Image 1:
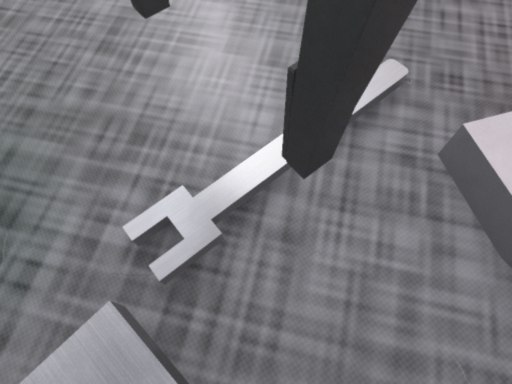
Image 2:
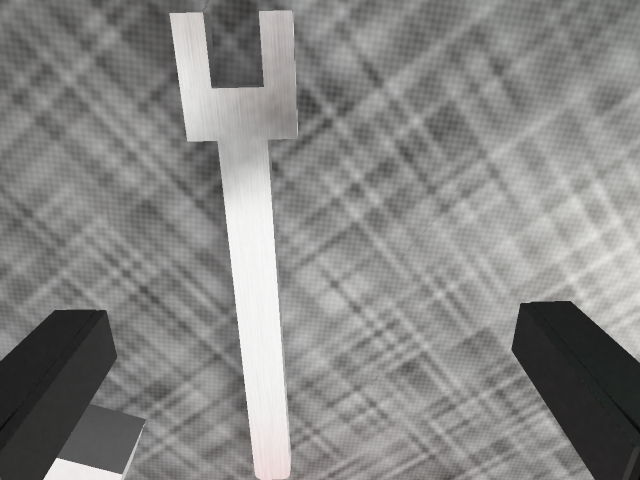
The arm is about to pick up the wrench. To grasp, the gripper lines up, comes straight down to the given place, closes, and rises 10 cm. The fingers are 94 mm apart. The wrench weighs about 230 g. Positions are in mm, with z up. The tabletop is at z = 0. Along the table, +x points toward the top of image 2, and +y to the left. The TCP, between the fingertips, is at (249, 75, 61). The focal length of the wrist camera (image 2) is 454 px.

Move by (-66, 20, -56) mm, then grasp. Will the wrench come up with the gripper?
Yes

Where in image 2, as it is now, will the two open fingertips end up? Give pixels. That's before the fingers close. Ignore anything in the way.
(147, 387) and (380, 382)

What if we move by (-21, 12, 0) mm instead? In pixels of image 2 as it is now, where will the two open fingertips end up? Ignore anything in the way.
(81, 404) and (454, 396)

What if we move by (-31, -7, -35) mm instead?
(194, 347) and (477, 342)

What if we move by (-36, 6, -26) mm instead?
(147, 380) and (442, 374)
